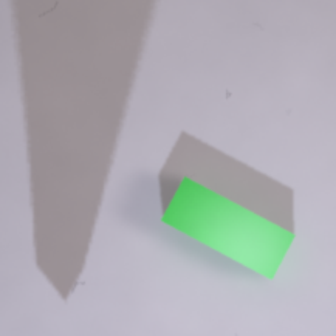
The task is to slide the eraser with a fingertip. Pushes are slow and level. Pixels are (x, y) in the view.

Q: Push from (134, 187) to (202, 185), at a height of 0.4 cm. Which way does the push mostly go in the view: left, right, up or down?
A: right

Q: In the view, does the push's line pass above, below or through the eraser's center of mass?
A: Above it

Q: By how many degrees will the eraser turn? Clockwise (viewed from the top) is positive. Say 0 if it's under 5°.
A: 11
